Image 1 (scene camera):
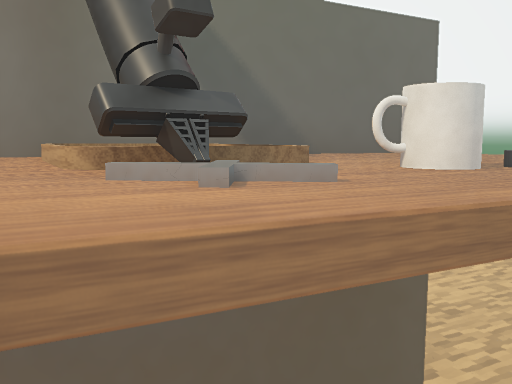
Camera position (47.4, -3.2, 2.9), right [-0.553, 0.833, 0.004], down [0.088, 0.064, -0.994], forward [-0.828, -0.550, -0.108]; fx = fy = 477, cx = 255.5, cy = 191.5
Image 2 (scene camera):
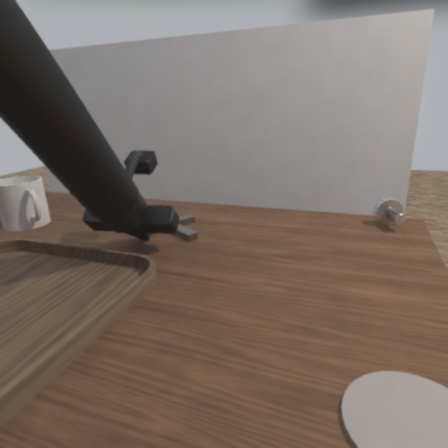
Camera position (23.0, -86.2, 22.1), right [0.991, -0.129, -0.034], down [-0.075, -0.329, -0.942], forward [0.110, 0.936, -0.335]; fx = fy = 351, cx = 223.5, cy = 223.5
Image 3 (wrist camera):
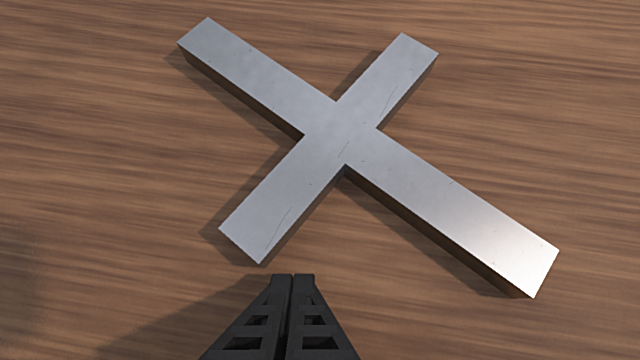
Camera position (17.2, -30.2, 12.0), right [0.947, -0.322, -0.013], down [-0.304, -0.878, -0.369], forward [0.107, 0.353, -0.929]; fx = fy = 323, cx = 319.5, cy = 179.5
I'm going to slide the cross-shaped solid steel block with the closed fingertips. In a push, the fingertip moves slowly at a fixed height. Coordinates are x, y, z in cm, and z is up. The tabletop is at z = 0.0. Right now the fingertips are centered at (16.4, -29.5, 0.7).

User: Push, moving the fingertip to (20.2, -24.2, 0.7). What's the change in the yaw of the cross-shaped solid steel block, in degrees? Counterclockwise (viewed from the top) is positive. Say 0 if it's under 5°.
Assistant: 0
